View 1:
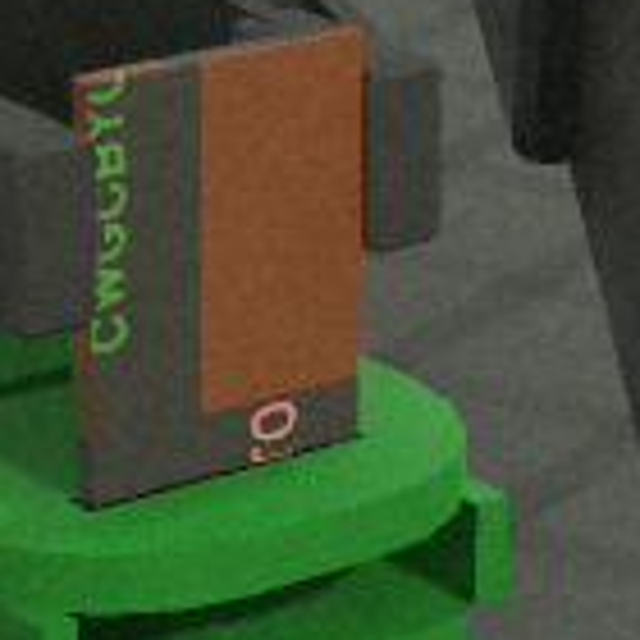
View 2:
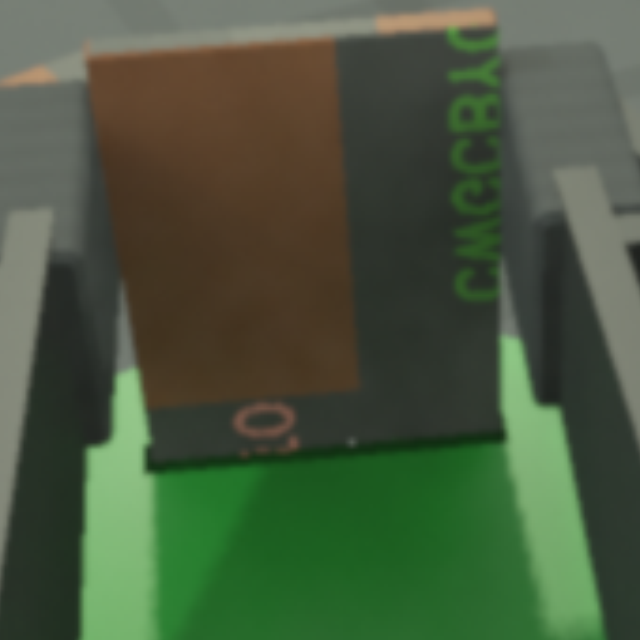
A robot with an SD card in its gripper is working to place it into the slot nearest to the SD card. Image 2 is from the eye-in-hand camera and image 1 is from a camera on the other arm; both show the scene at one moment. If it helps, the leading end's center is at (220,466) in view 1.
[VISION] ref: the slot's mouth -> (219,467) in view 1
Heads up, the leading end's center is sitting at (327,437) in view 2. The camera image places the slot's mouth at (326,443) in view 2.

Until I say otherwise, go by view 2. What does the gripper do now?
It's lined up and straight, so guide it straight in.
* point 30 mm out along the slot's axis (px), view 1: (216,78)
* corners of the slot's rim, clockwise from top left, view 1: (66,498), (341,423), (367,436), (90,512)
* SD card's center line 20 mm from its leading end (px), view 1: (219,209)
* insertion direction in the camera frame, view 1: [0.01, 0.96, 0.27]
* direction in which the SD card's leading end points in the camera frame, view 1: [0.01, 0.96, 0.26]
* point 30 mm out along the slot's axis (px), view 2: (294,67)
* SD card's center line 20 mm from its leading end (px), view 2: (306,199)
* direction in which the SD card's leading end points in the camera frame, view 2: [0.03, 0.78, 0.62]
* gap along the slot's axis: 0.2 mm
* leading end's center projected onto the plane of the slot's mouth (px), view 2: (327,439)
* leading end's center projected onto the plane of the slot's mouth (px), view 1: (220,469)
